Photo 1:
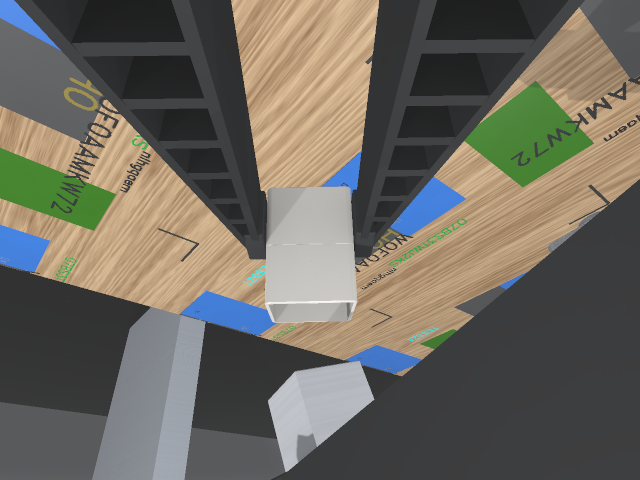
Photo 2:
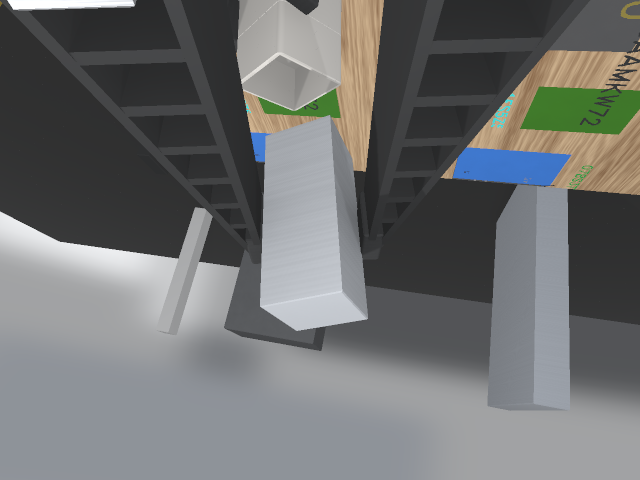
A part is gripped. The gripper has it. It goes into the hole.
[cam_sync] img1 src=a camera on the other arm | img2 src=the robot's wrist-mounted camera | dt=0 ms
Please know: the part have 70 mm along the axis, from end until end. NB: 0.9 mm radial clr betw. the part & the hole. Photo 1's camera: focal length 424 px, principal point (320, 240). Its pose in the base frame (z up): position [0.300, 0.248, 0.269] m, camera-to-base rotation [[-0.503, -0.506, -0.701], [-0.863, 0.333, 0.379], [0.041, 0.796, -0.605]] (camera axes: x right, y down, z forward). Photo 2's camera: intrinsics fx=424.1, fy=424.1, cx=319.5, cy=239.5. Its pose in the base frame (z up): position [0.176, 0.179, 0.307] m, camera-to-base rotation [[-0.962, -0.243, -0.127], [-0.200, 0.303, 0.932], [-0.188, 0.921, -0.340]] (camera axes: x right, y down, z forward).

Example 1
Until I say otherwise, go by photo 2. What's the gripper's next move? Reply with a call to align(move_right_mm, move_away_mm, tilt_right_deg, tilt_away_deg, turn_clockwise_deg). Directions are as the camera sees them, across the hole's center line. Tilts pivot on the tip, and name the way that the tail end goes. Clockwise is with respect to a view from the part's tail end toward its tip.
align(-9.5, -7.3, -2, 20, -27)

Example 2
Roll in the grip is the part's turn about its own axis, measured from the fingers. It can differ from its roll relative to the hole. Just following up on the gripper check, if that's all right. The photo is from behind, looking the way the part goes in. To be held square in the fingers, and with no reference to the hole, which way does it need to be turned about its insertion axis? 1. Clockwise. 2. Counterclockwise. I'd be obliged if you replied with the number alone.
1
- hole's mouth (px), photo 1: (311, 313)
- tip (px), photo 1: (312, 380)
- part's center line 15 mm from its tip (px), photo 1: (325, 421)
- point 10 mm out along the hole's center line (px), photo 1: (311, 341)
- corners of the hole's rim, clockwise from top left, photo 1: (268, 304), (353, 302), (347, 320), (275, 322)
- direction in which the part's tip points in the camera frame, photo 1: [-0.31, -0.79, 0.53]
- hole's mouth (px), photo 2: (287, 85)
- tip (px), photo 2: (310, 147)
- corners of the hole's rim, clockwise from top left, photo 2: (237, 87), (279, 54), (338, 84), (294, 110)
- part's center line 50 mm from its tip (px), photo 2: (314, 258)
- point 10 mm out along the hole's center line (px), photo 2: (287, 109)
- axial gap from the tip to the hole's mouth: 22.0 mm
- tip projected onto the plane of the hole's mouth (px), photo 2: (311, 96)
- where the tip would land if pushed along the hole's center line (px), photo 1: (311, 320)

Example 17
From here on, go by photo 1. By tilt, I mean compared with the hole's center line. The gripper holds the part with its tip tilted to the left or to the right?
The tip is tilted to the left.

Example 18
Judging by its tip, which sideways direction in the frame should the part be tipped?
Right
